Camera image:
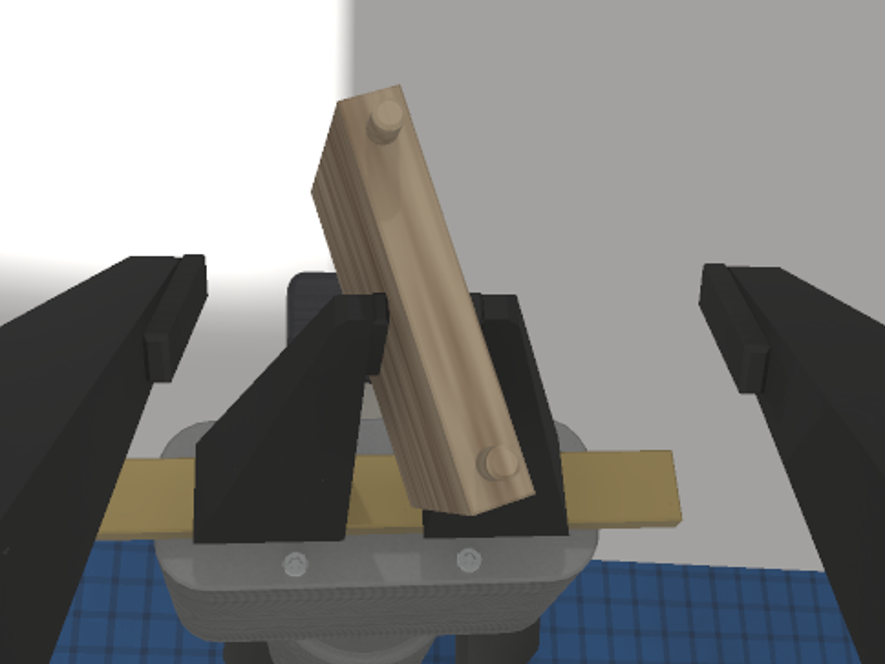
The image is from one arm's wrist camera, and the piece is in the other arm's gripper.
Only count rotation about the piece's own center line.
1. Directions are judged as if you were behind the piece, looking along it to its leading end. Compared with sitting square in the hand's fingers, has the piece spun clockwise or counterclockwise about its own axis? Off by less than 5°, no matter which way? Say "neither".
clockwise
